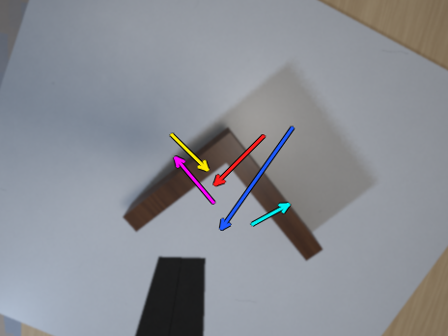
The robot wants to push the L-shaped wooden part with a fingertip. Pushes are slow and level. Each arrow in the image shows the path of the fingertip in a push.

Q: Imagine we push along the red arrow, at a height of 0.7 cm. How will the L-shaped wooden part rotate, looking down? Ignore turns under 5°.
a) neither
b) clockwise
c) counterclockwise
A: c
